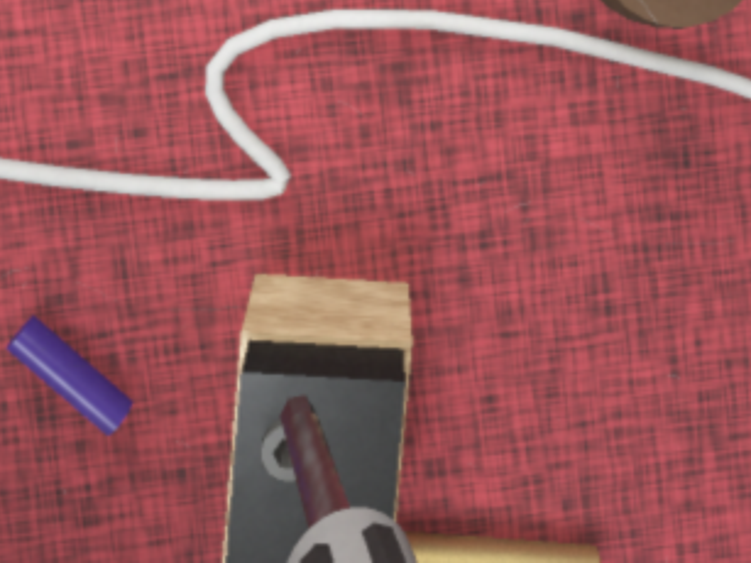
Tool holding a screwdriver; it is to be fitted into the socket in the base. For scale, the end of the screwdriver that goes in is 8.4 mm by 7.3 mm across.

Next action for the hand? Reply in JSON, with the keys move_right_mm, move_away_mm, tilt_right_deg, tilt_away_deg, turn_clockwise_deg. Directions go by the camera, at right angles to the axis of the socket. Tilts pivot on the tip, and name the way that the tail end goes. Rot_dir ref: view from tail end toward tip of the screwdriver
{"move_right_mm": -0.5, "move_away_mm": 25.6, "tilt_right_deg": -11, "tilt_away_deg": 13, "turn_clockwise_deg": 7}

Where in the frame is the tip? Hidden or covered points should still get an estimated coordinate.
(297, 411)

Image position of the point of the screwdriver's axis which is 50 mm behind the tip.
(333, 532)

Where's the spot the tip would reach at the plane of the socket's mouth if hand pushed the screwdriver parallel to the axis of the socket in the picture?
(303, 358)
